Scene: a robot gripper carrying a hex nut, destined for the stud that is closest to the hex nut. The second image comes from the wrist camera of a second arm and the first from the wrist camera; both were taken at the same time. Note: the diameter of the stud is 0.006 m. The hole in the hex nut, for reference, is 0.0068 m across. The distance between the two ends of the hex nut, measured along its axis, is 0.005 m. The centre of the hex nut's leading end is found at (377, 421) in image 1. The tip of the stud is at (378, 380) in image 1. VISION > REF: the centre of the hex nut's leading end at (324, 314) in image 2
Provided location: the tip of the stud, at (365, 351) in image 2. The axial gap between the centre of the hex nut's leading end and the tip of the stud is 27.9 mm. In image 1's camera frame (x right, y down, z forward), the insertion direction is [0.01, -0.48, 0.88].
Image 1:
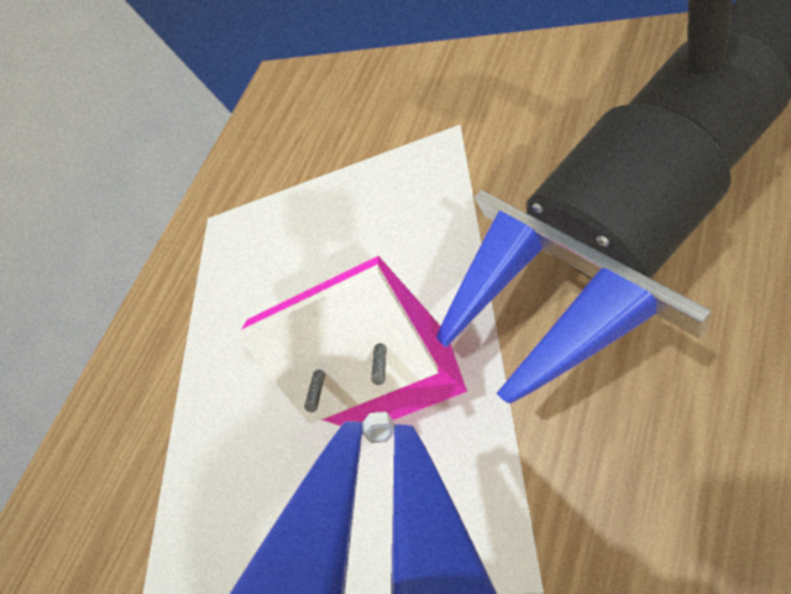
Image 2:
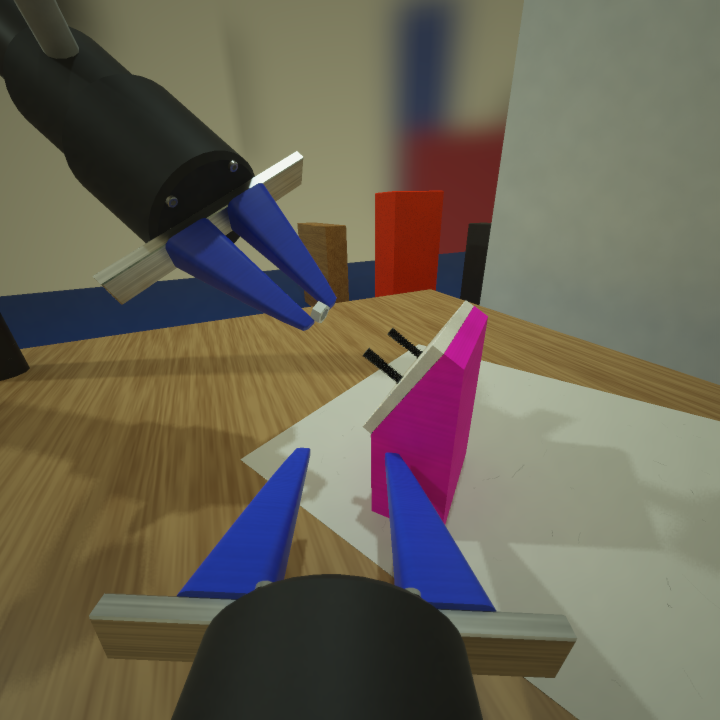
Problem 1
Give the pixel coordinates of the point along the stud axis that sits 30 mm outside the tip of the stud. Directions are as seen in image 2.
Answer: (321, 315)
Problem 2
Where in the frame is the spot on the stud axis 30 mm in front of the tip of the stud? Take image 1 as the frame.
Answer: (374, 435)
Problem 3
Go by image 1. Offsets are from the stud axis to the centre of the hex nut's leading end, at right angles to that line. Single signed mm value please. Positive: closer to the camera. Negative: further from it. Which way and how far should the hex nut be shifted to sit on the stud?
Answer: -4
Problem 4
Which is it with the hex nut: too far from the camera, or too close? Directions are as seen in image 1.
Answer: Too close to the camera, 4 mm.
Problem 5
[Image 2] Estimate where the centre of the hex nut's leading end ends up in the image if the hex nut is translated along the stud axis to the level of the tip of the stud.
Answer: (366, 349)
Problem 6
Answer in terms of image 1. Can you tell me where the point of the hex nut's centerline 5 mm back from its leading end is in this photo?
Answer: (379, 433)
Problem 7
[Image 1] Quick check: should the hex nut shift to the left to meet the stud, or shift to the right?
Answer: It should shift to the left.
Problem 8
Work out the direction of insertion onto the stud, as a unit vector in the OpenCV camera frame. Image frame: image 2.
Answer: [0.77, 0.63, -0.12]
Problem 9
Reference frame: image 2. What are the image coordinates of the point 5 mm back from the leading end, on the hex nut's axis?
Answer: (315, 310)
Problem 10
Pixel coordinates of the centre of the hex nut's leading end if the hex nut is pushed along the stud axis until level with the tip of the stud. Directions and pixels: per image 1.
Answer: (380, 371)
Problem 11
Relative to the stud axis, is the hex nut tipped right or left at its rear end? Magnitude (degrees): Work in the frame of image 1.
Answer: Right, 8.9°
